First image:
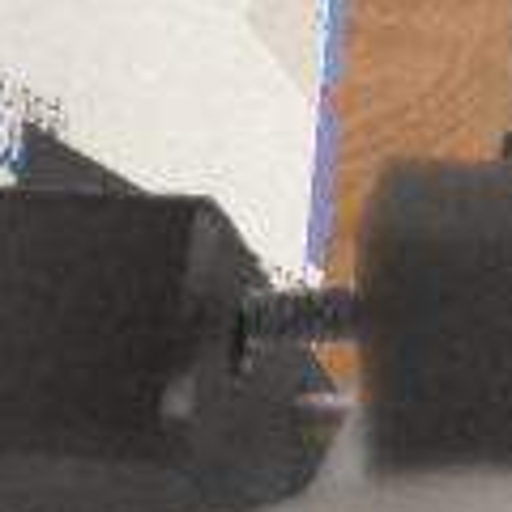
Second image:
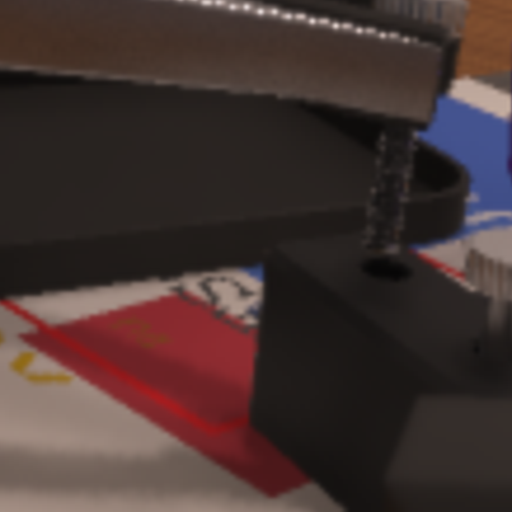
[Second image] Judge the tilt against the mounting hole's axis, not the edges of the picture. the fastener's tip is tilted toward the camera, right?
yes

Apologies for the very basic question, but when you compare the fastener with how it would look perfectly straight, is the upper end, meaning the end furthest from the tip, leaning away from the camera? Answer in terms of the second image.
Yes

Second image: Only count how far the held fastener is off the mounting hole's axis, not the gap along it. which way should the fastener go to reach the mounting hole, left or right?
right

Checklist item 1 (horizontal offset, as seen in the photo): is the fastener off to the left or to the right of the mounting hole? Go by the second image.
Left

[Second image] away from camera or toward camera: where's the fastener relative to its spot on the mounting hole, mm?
away from camera, 4.1 mm

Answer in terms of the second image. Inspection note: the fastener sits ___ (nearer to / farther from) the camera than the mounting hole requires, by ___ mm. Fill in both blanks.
Farther from, 4.1 mm
